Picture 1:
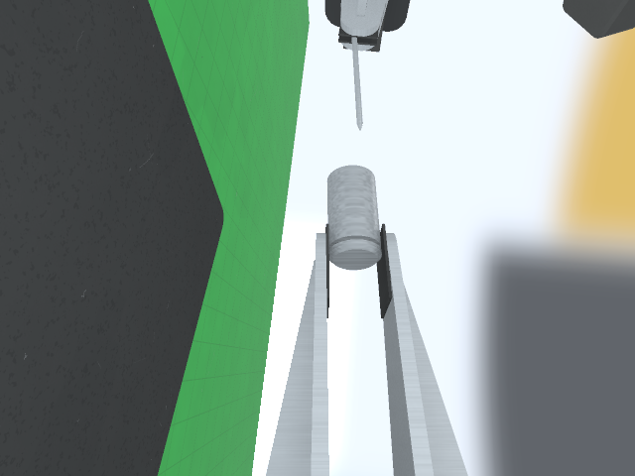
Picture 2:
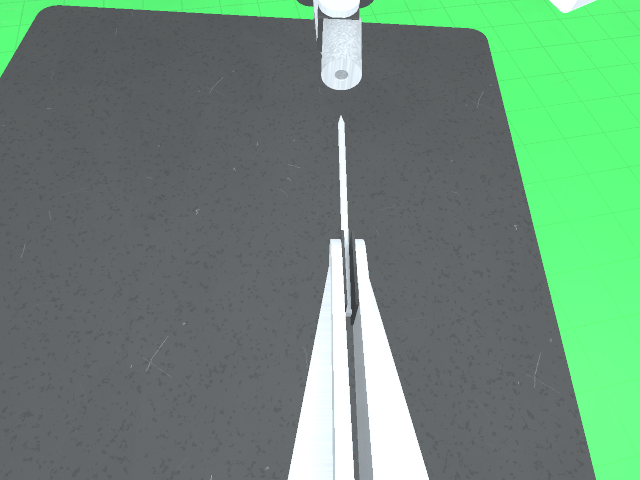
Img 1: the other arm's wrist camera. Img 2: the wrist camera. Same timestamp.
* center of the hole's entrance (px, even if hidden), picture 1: (351, 180)
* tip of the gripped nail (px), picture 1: (360, 130)
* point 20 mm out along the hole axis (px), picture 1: (348, 133)
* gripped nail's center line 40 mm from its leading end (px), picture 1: (355, 51)
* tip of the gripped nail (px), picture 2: (340, 115)
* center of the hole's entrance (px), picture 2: (341, 75)
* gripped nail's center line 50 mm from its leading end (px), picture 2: (345, 256)
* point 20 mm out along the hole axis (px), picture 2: (340, 120)
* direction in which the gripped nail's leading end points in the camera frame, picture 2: [-0.01, -0.92, 0.39]
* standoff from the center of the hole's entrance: 21 mm
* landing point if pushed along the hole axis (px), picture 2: (341, 66)
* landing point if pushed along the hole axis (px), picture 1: (364, 181)

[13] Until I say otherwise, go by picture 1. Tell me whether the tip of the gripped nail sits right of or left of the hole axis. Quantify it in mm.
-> right, 4 mm

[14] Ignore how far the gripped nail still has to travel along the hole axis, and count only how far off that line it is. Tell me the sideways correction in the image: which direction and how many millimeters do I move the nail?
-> Left, 4 mm

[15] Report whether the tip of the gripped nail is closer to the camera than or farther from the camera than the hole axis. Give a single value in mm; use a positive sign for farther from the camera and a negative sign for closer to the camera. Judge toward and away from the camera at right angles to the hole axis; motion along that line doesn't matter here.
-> 1

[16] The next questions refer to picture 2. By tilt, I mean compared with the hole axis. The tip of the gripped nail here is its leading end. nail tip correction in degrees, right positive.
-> 2.1

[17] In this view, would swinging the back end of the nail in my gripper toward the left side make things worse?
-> No
